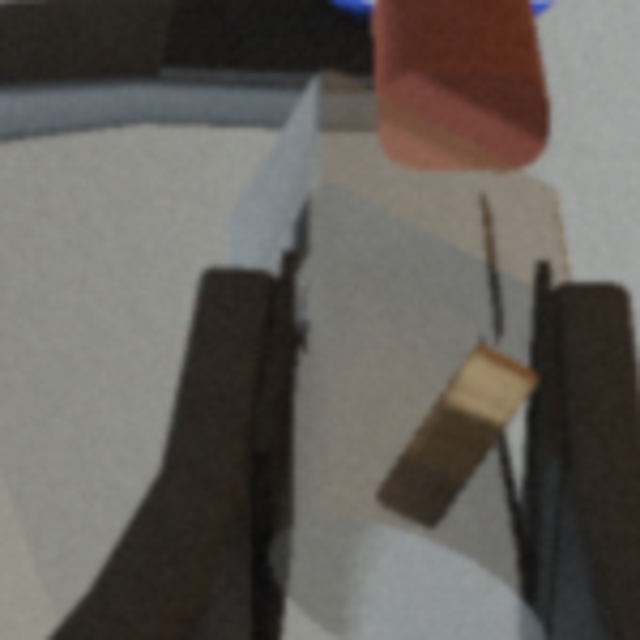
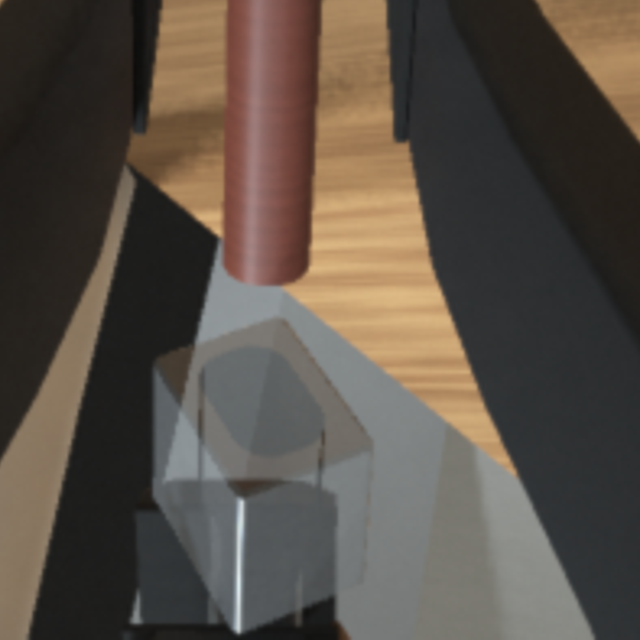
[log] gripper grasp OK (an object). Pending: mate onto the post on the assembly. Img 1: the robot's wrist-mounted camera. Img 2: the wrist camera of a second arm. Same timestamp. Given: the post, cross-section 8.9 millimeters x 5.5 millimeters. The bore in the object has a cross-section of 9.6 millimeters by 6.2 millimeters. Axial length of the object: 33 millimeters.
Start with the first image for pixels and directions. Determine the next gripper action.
Twist the object 28 degrees counterclockwise, as seen from its rear end. Move the object 3.9 mm right. Then guide it straight on.

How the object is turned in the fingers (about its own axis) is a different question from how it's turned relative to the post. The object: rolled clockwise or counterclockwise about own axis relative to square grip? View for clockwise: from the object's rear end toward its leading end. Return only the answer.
clockwise
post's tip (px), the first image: (464, 122)
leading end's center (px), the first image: (392, 207)
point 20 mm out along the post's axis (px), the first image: (483, 304)
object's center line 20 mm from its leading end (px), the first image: (401, 418)
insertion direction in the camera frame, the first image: [-0.03, -0.51, 0.86]
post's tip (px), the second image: (267, 236)
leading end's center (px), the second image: (261, 399)
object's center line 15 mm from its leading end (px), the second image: (256, 559)
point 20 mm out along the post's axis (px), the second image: (259, 461)
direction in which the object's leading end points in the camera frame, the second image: [0.03, -0.86, -0.51]
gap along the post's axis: 10.2 mm
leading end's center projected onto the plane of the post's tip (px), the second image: (265, 279)
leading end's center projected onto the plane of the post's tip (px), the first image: (388, 121)
